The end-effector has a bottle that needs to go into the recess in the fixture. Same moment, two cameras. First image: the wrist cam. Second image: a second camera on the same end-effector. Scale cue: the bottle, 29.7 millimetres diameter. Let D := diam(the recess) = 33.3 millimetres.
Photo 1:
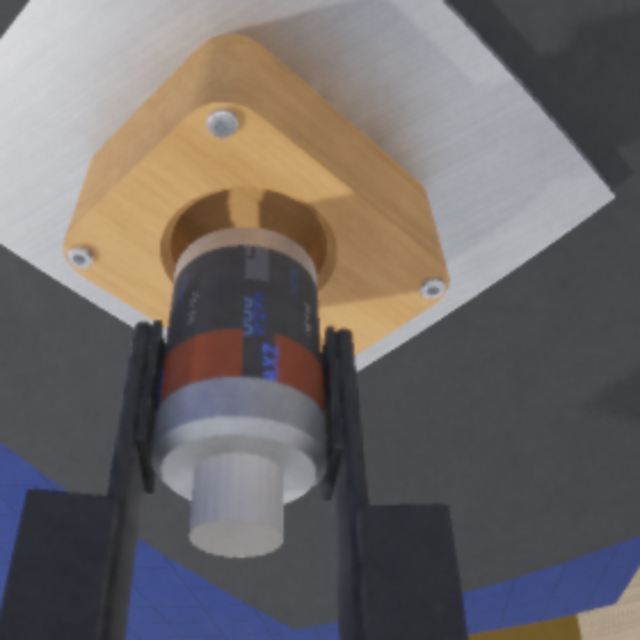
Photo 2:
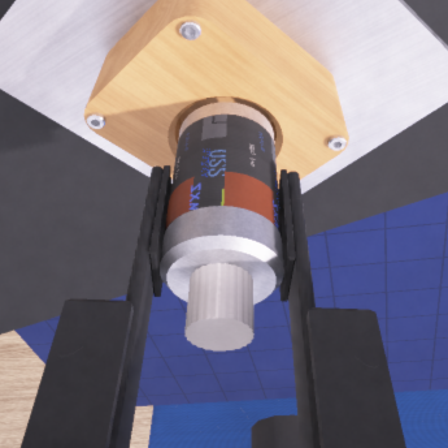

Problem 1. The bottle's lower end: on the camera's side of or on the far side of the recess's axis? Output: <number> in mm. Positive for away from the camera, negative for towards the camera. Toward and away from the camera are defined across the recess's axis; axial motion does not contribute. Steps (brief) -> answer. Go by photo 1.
Photo 1: leading end at [245, 274], recess at [248, 256]
Photo 2: leading end at [226, 133], recess at [225, 140]
Let g be the gap along the axis, d the offset away from photo 1's camera, and s the offset to the right in photo 1
s ≈ -0.4 mm
In photo 1 it looks 3.8 mm out along the axis: 0.68 g + 0.73 d = 3.8
In photo 2 it looks -2.1 mm out along the axis: 0.71 g - 0.71 d = -2.1
Solving: g = 1.2 mm, d = 4.1 mm
Answer: 4.1

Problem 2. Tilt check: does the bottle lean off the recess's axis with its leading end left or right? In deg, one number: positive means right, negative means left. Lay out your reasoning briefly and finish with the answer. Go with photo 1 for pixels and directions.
Leading end at [245, 274]
50 mm back along its center line: [238, 481]
If it were straight, that would be at [238, 481]
The difference has a component of 0.0 px right
At about 6.08 px/mm, that's 0.0 / 6.08 = 0.0 mm
Its back end leans asin(0.0 / 50) = 0° that way
Answer: 0
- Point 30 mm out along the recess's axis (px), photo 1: [244, 368]
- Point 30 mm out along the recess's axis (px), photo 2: [222, 219]
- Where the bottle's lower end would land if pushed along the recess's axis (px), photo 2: [226, 131]
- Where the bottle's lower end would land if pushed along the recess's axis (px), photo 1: [246, 270]

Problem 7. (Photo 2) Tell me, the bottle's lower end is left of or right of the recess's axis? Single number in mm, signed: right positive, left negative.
0.4
